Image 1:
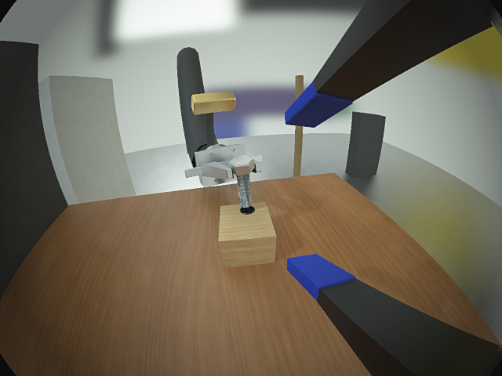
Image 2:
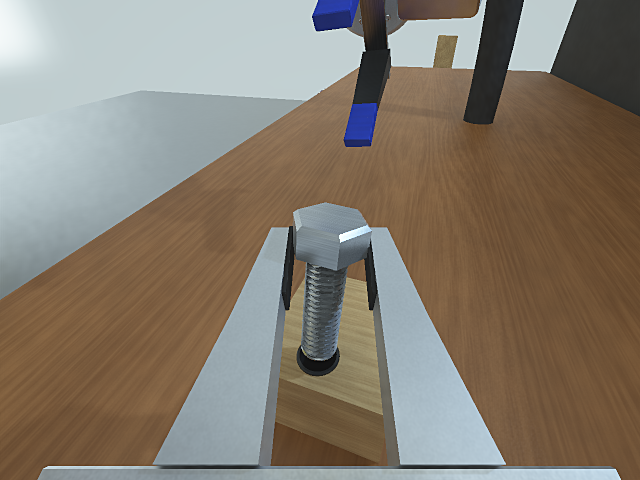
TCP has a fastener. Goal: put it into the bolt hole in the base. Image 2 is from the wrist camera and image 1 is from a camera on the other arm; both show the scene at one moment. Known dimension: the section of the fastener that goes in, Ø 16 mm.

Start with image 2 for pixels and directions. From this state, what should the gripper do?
Tilt the fastener's top 5° left and 6° towards the camera, pivoting on its bottom. Move the fastener 0.002 m away from the camera. Then slide it straight in.
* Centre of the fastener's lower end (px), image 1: [246, 203]
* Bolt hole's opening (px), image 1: [247, 209]
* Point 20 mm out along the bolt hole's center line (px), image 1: [246, 196]
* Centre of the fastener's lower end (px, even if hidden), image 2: [318, 347]
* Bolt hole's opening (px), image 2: [318, 354]
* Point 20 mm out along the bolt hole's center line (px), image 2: [317, 326]
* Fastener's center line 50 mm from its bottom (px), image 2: [328, 250]
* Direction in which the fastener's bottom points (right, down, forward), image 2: [-0.09, 0.87, 0.49]
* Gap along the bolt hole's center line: 0.008 m
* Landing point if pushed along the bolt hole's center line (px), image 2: [319, 357]
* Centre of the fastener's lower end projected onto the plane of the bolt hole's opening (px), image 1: [246, 208]
